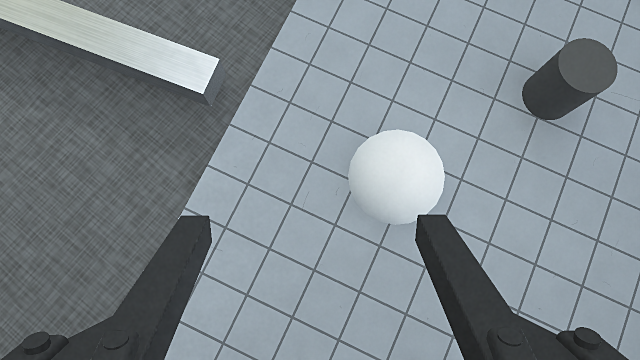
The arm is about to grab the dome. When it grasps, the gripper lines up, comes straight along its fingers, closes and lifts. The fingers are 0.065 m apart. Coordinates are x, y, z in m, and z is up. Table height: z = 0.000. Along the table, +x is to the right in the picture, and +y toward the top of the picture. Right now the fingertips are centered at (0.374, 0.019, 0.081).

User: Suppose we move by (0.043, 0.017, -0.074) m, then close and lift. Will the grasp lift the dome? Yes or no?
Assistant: No

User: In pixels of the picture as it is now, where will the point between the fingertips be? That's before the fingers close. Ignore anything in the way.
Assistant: (401, 209)

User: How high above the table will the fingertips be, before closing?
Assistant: 0.007 m

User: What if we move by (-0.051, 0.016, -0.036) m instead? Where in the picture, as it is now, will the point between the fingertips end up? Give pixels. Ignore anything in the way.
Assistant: (186, 199)

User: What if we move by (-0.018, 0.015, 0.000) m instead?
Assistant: (259, 181)
